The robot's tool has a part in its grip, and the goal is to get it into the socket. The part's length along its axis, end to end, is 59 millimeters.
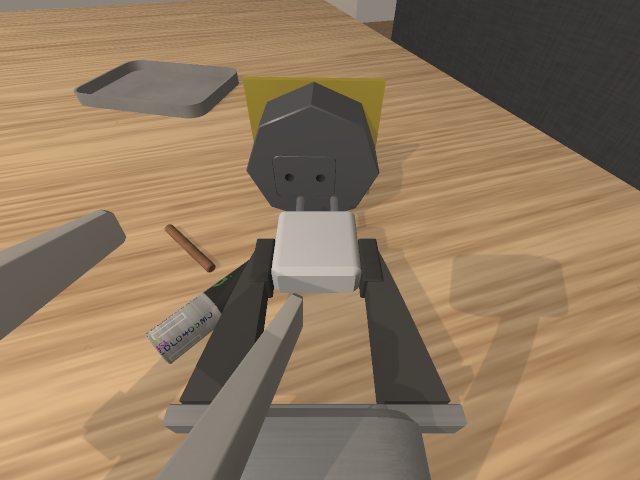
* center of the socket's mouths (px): [305, 177]
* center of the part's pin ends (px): [317, 198]
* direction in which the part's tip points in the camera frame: [0.00, -0.73, 0.68]
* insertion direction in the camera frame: [0.03, -0.74, 0.67]
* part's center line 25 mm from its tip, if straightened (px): [315, 230]
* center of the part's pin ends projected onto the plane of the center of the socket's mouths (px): [318, 180]

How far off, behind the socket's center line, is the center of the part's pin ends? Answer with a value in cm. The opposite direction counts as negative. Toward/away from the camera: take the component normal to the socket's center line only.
0.09

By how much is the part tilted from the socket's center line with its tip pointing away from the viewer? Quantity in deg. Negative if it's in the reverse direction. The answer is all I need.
1

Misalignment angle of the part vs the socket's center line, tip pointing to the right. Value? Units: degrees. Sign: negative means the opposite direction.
-2

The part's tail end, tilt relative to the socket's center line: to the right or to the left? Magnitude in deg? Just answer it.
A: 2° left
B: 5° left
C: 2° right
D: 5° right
C
